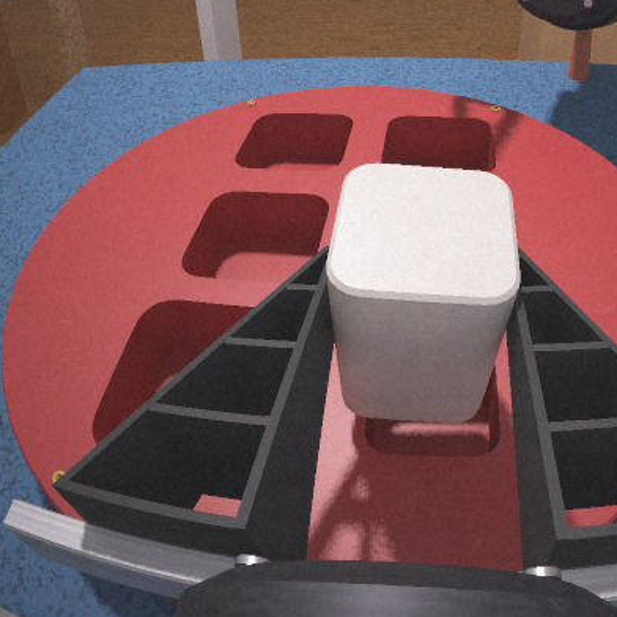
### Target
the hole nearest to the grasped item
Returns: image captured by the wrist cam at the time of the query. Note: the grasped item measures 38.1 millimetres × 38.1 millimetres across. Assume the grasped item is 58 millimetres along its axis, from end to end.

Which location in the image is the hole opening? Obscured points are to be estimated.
(433, 399)
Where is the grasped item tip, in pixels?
(413, 361)
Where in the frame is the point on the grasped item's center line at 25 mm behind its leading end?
(417, 313)
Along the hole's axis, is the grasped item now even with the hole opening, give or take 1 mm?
No
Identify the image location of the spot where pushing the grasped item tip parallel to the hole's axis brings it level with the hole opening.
(413, 385)
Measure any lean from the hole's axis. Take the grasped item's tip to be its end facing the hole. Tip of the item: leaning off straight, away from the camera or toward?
Away
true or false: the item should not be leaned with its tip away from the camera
true
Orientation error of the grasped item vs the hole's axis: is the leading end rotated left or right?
Left
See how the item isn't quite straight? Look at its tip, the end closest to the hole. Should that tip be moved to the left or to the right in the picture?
Right
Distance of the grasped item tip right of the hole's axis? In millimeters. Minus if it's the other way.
-6
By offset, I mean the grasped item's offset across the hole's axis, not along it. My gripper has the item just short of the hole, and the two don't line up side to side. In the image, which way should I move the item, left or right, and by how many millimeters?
Right, 6 mm
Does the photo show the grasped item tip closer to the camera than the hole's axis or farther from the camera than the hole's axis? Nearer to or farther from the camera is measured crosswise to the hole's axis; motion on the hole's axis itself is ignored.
Farther
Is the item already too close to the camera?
No
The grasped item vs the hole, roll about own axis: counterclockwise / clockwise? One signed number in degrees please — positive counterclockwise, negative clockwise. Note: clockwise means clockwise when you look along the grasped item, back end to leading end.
0
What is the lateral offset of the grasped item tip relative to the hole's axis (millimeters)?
8
